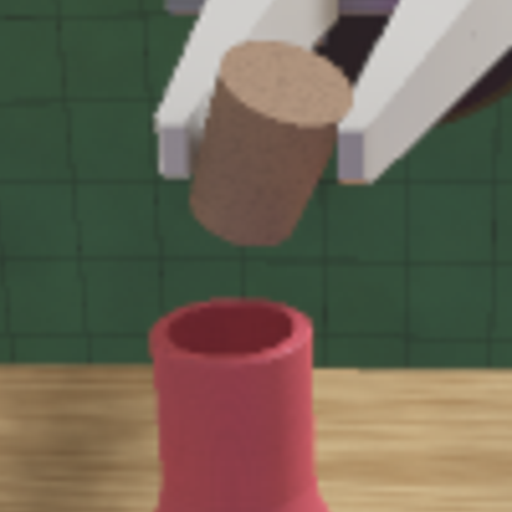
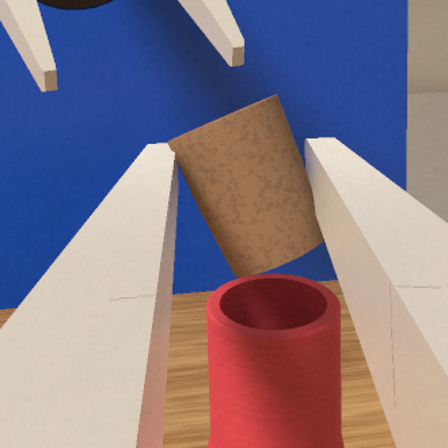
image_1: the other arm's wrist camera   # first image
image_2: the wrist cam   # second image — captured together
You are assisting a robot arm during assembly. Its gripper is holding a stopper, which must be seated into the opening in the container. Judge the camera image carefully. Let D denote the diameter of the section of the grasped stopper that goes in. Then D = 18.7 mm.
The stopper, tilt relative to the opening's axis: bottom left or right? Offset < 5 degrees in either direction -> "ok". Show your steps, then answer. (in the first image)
Bottom at [242, 210]
20 mm back along its center line: [279, 103]
If it were straight, that would be at [236, 81]
The difference has a component of 41.0 px right
At about 6.92 px/mm, that's 41.0 / 6.92 = 5.9 mm
Its top leans asin(5.9 / 20) = 17° that way, so its bottom points left
Final answer: Left

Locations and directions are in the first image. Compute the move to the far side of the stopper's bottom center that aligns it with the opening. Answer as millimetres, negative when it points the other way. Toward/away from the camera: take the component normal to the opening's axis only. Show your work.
The first image: bottom at [242, 210], opening at [230, 328]
The second image: bottom at [280, 253], opening at [273, 302]
Let g be the gap along the axis, d the offset away from the first image's camera, and s the offset to the right in the first image
s ≈ 2.6 mm
In the first image it looks 17.8 mm out along the axis: 0.91 g + 0.41 d = 17.8
In the second image it looks 7.5 mm out along the axis: 0.89 g - 0.43 d - 0.15 s = 7.5
Solving: g = 14.4 mm, d = 11.5 mm
Final answer: -11.5

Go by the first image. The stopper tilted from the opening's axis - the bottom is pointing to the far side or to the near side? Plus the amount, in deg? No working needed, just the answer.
19 degrees to the far side
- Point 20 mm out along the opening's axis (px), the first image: [224, 202]
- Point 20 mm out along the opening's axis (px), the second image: [271, 195]
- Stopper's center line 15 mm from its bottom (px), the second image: [243, 168]
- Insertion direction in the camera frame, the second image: [0.03, 0.99, 0.15]
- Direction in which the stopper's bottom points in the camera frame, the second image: [0.39, 0.92, -0.08]
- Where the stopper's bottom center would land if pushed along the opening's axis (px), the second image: [281, 336]
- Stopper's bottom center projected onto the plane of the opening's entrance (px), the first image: [246, 298]
